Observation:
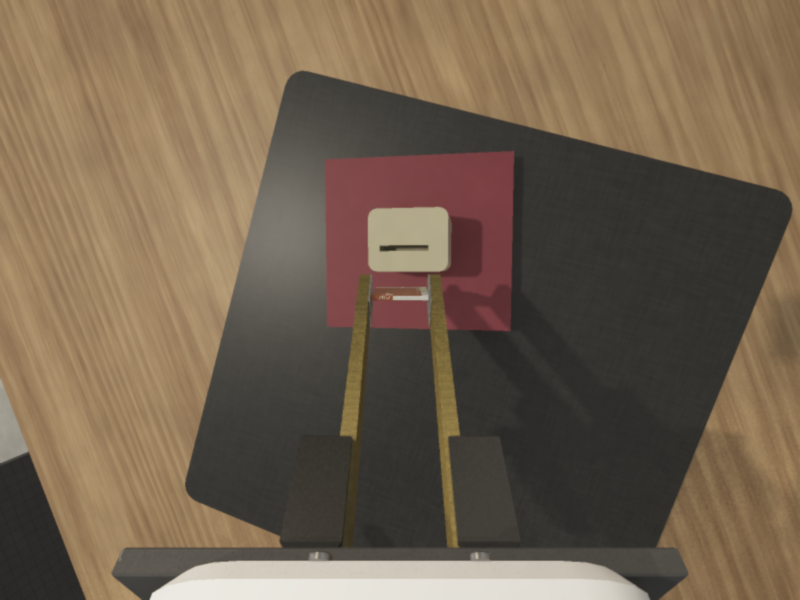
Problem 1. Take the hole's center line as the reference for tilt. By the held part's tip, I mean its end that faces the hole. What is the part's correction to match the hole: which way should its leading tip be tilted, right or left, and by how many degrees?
Right, 8 degrees

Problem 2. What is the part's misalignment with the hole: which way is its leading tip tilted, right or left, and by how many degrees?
Left, 8 degrees

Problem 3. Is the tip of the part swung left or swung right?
It's swung left.

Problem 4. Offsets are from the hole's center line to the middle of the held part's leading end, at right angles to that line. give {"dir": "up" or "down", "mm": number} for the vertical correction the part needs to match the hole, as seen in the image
{"dir": "up", "mm": 20.1}

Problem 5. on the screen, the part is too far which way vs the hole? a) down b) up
a

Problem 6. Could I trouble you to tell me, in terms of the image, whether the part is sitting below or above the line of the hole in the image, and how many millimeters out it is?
Below, 20.1 mm

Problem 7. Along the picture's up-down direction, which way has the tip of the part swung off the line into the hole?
Upward

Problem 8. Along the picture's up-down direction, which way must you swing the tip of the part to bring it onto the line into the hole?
Downward

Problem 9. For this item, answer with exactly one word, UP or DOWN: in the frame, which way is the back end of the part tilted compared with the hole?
DOWN
